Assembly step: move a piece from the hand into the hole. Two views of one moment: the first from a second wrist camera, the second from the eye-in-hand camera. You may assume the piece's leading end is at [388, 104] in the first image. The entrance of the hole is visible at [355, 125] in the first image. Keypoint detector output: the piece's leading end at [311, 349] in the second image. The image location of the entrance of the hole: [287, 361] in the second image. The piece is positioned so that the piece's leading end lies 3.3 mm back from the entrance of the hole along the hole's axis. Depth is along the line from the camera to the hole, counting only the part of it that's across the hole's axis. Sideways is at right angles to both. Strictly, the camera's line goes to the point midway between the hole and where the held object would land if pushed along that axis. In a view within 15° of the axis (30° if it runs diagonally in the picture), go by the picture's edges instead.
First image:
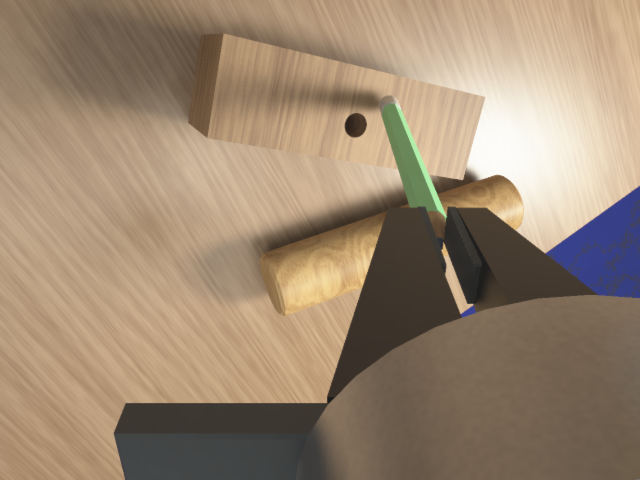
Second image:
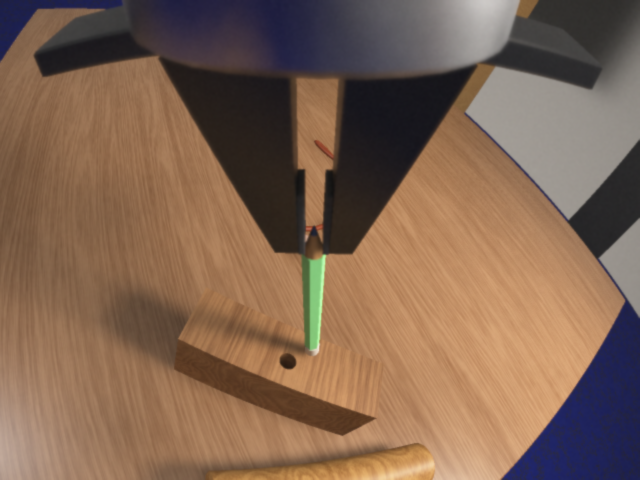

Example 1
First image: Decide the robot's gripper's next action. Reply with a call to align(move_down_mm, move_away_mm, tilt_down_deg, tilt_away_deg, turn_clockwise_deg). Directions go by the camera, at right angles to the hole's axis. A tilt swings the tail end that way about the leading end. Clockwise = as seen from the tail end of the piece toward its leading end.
align(11.0, -9.9, -15, 18, 0)
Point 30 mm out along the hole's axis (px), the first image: [391, 136]
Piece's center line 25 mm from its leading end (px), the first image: [395, 124]
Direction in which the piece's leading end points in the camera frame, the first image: [0.00, -0.49, 0.87]
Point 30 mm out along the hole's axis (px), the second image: [308, 336]
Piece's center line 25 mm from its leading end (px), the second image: [312, 335]
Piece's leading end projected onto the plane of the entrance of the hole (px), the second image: [309, 352]
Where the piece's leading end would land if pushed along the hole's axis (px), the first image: [384, 103]
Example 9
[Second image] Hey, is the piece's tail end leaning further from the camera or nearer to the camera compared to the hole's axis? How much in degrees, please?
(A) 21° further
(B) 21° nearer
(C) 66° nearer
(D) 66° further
B
